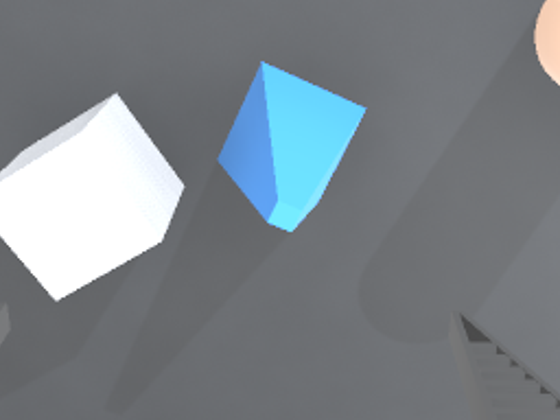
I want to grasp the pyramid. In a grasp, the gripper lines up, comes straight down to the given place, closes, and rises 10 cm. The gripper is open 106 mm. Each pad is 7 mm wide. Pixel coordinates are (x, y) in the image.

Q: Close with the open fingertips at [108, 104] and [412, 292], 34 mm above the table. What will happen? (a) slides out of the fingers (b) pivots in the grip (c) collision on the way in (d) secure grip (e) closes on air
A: d
